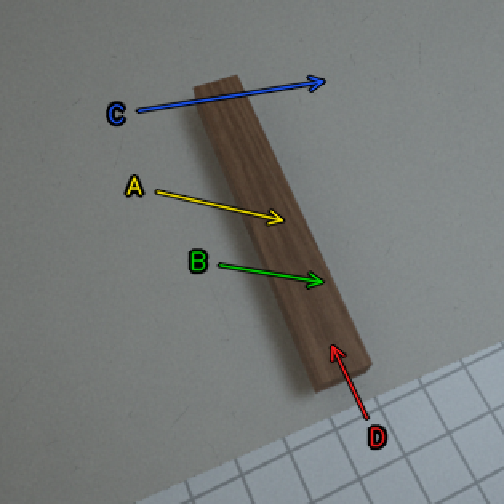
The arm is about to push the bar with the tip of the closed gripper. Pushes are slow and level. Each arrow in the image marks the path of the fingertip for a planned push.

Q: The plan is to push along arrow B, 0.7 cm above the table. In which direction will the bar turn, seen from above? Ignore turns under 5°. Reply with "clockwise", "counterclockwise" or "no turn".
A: counterclockwise
